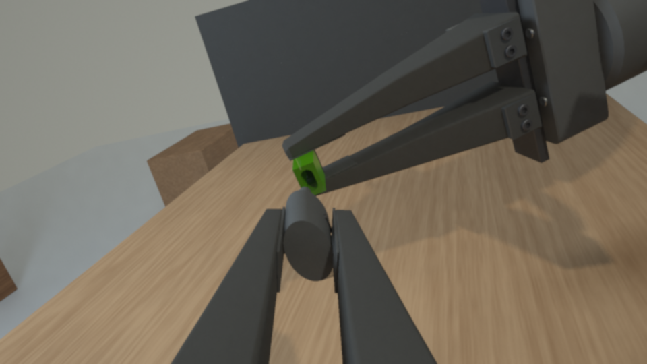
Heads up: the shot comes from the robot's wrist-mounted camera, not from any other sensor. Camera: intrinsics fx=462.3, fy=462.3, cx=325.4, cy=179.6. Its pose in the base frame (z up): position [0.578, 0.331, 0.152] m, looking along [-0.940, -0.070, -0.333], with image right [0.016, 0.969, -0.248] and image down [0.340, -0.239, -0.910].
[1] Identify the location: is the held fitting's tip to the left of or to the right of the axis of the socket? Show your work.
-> Tip at x=307, y=197, socket at x=309, y=180
Gap along the axis ≈ 23.3 mm
Pushed straight in, it lands at x=307, y=173
Its miss has a component of 2.2 px left
Scale that way ≈ 2.29 px/mm
Offset = 2.2 / 2.29 = 1.0 mm
Answer: left

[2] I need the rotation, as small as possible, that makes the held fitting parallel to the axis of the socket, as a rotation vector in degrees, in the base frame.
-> [0, 1, -1]

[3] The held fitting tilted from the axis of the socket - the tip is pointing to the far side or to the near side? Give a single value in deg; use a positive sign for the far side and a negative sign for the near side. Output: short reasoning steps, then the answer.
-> Tip at x=307, y=197
30 mm back along its center line: x=308, y=234
If it were straight, that would be at x=306, y=237
The difference has a component of 2.5 px to the near side
At about 2.61 px/mm, that's 2.5 / 2.61 = 1.0 mm
Its tail end leans asin(1.0 / 30) = 2° that way, so its tip points to the far side
Answer: 2

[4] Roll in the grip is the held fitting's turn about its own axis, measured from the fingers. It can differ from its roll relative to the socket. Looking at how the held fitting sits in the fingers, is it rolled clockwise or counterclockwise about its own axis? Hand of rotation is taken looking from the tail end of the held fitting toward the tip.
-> counterclockwise

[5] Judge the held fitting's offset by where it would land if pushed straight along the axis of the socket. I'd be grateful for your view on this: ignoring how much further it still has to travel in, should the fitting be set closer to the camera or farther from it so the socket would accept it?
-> farther

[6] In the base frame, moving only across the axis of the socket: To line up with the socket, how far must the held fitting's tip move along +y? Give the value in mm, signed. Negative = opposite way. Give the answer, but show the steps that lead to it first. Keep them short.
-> Move right ≈ 1.0 mm, along [-0.02, 0.96, -0.26]
Move to the far side ≈ 3.2 mm, along [-0.07, -0.26, -0.96]
y: 1.0 × 0.96 + 3.2 × -0.26 = 0.1 mm
Answer: 0.1

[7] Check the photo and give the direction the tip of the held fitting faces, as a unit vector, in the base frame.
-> [-1.00, -0.03, 0.05]

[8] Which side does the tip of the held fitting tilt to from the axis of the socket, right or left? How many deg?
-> 1 degree left

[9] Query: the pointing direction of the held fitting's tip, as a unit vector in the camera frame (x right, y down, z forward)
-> [-0.05, -0.38, 0.92]

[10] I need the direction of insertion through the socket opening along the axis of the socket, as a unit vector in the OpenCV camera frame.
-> [-0.03, -0.41, 0.91]

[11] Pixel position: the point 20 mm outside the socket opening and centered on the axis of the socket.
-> x=309, y=201

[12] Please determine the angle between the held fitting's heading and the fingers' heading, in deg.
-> 2

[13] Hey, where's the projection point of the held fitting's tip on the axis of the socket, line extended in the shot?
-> x=309, y=204
